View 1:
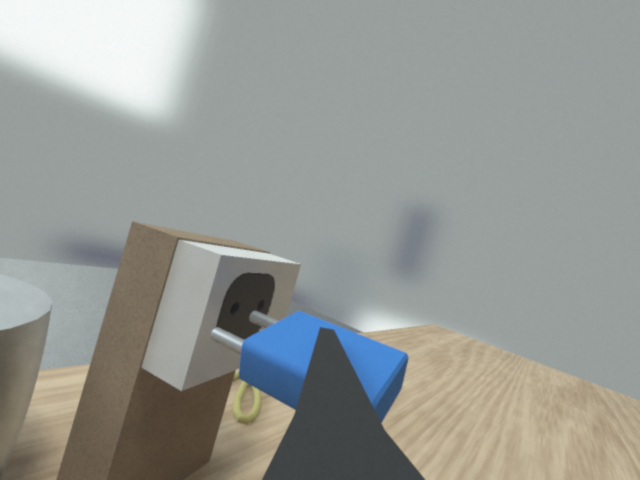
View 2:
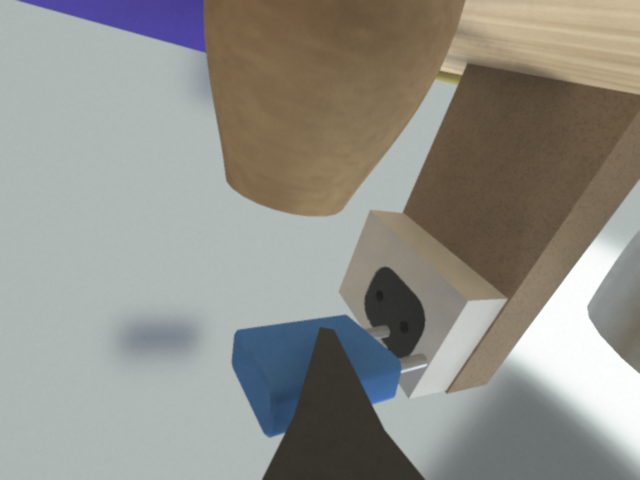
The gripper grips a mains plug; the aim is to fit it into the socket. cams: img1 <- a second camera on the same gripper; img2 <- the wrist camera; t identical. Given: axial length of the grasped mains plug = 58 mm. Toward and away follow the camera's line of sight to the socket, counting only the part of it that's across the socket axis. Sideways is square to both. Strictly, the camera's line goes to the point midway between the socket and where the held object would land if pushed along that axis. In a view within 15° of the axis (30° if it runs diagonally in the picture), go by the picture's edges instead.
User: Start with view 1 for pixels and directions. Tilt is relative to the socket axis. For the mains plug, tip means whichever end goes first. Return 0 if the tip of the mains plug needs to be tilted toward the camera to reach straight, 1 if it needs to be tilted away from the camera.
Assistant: 0
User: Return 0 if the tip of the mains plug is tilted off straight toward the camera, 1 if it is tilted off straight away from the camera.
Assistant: 1
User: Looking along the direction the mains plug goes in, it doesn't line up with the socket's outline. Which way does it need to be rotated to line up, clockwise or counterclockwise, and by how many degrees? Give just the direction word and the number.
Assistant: clockwise 15
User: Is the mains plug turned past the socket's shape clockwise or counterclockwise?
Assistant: counterclockwise
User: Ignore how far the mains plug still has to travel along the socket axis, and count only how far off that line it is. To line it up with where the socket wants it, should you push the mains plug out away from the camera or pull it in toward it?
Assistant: Push out
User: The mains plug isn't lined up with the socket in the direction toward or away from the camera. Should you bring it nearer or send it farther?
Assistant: Farther
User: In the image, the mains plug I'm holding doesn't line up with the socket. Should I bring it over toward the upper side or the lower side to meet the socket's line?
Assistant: upper
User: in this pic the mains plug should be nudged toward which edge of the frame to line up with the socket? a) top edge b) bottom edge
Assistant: a
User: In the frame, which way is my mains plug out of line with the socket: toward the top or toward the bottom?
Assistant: bottom
